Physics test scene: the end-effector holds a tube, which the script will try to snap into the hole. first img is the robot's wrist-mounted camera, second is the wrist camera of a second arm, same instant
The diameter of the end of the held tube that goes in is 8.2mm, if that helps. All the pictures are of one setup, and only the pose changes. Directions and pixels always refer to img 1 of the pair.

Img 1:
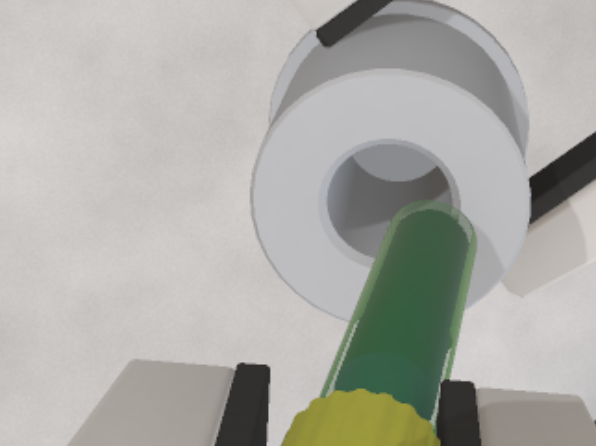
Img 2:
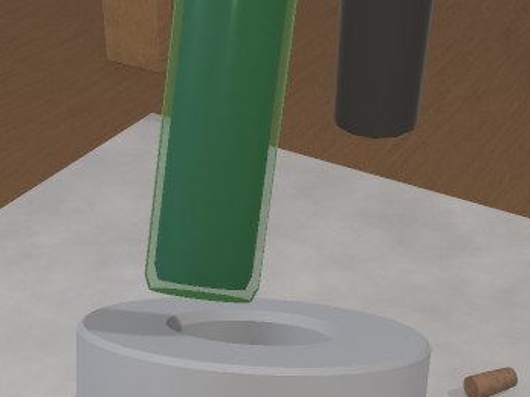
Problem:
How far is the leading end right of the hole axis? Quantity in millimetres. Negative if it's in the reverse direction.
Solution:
4.2
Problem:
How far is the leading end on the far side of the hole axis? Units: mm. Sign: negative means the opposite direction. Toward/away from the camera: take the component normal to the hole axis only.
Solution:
1.8
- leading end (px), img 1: [432, 238]
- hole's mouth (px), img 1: [389, 206]
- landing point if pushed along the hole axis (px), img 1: [432, 227]
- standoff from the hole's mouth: 2.4 mm

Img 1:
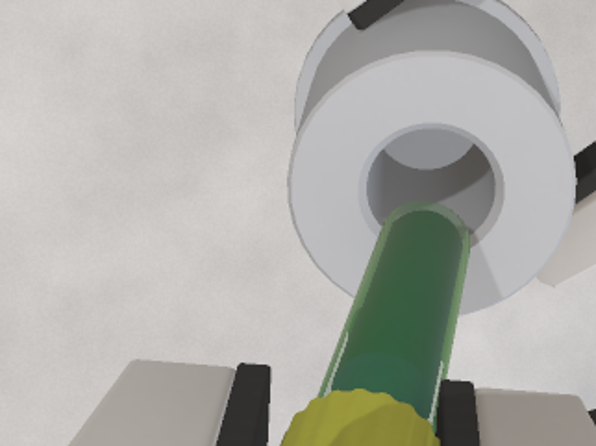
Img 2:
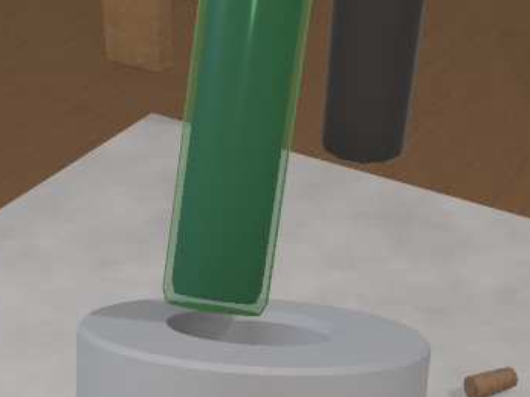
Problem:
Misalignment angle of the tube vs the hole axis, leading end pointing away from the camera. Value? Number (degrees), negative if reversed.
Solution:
1
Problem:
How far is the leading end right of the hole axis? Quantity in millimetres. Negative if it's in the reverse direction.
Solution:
-0.7
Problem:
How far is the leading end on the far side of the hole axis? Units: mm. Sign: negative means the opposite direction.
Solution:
4.2
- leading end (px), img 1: [426, 238]
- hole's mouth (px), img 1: [431, 192]
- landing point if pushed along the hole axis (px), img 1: [425, 235]
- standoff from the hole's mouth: 0.6 mm

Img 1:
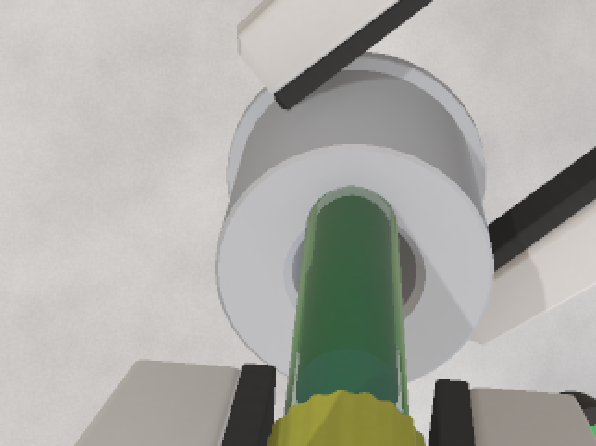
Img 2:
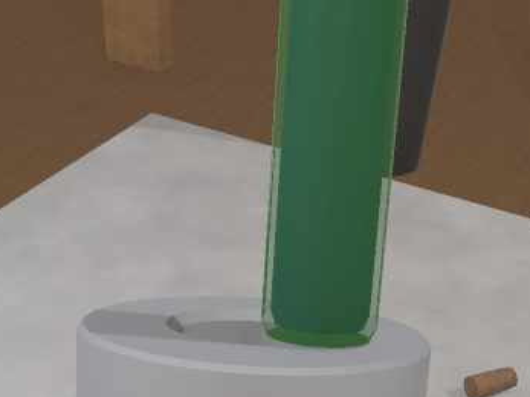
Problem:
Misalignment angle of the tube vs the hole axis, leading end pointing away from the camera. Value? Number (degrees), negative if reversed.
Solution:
0
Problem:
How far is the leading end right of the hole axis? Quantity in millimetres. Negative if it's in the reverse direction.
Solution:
-0.3
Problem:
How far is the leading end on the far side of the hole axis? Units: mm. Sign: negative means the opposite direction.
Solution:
-5.5
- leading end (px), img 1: [352, 223]
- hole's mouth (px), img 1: [354, 276]
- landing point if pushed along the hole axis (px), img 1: [352, 223]
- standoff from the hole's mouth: 0.1 mm

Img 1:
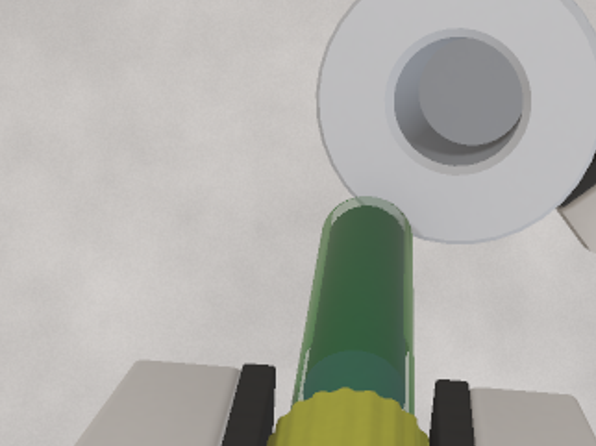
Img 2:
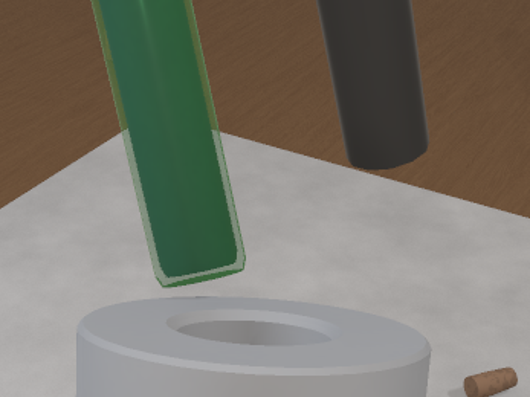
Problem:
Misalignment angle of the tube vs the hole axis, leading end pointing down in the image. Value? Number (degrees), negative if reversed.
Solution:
-14
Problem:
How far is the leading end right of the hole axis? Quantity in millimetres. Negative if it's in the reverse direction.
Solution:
-7.9
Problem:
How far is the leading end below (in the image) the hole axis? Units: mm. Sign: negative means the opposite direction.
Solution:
11.9
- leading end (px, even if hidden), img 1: [367, 234]
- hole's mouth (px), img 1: [457, 102]
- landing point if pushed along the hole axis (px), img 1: [369, 231]
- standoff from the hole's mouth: 1.3 mm
